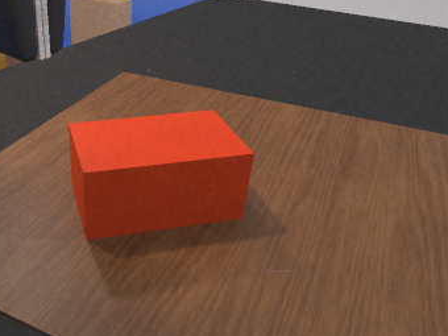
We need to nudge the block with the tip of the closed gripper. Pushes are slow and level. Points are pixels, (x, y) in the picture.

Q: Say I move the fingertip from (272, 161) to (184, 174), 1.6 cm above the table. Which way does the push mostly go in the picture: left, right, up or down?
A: left

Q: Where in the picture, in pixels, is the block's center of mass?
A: (154, 170)

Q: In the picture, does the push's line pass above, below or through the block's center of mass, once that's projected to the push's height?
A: Through it

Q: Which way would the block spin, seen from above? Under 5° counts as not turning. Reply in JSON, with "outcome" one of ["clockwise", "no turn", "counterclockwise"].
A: {"outcome": "no turn"}
